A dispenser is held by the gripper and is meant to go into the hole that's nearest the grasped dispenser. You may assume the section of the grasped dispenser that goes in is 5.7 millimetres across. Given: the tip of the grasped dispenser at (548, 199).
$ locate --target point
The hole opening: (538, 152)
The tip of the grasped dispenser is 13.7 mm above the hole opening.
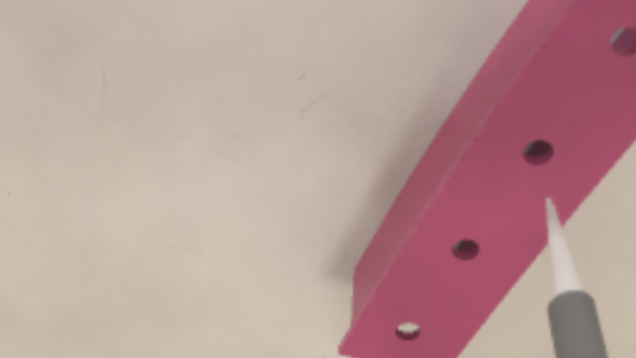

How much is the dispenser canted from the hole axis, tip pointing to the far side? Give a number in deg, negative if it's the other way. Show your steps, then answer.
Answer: Tip at (548, 199)
30 mm back along its center line: (570, 305)
If it were straight, that would be at (568, 308)
The difference has a component of 2.7 px to the near side
At about 3.91 px/mm, that's 2.7 / 3.91 = 0.7 mm
Its tail end leans asin(0.7 / 30) = 1° that way, so its tip points to the far side
Answer: 1

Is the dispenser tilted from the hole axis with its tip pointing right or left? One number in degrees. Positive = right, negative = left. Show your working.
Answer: Tip at (548, 199)
30 mm back along its center line: (570, 305)
If it were straight, that would be at (568, 308)
The difference has a component of 2.3 px right
At about 5.83 px/mm, that's 2.3 / 5.83 = 0.4 mm
Its tail end leans asin(0.4 / 30) = 1° that way, so its tip points left
Answer: -1

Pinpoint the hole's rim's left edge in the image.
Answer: (522, 155)

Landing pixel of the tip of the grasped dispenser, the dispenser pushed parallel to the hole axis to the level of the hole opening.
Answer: (541, 159)

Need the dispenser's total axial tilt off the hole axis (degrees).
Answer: 2 degrees
